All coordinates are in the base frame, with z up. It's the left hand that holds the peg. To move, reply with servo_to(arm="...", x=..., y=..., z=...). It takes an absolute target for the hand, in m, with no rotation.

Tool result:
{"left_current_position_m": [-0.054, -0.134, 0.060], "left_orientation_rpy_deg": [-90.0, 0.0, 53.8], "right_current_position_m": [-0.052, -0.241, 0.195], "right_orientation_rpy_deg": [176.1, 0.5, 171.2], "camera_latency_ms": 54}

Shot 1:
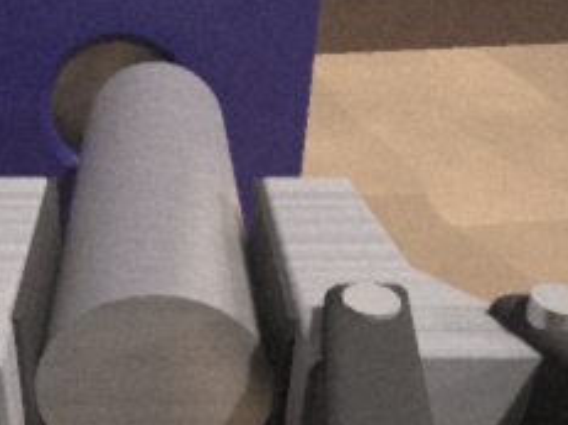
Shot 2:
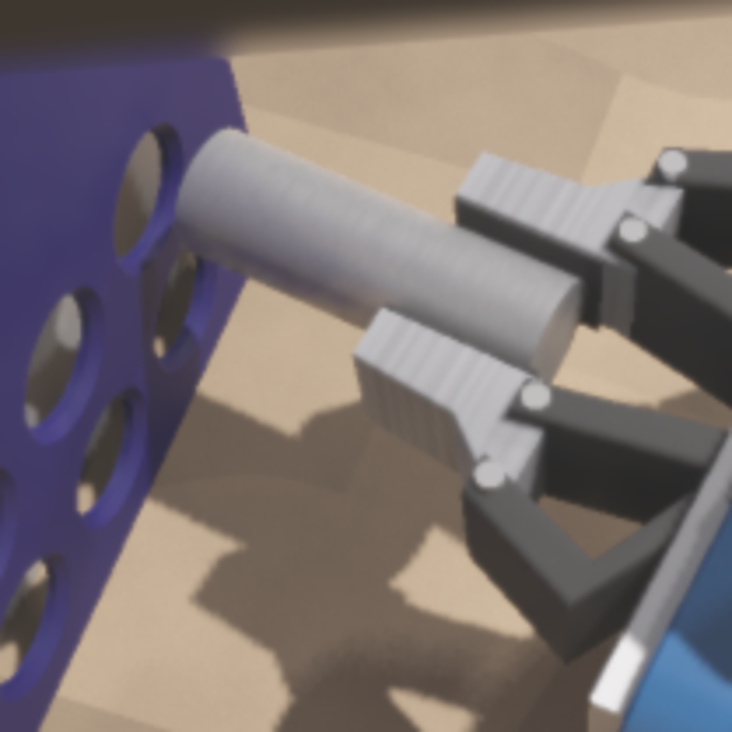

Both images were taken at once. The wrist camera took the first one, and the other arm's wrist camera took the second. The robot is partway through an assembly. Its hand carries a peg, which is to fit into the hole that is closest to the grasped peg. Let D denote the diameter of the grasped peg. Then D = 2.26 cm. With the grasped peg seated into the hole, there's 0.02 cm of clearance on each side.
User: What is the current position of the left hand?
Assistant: [-0.054, -0.134, 0.060]
